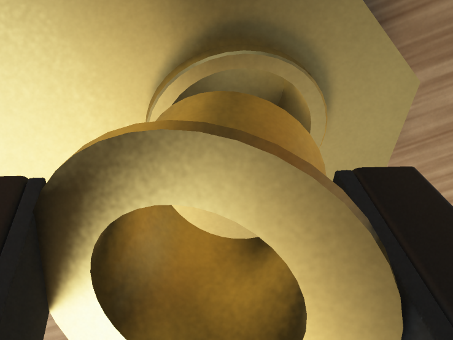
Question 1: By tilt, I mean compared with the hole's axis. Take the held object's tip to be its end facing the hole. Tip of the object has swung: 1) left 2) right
2
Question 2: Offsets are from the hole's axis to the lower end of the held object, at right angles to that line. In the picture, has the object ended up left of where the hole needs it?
Yes
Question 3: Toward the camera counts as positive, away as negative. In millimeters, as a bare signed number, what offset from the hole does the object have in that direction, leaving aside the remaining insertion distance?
5.1
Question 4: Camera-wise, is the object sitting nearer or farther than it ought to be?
nearer
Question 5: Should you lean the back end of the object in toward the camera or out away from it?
away
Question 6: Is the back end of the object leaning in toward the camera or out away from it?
toward
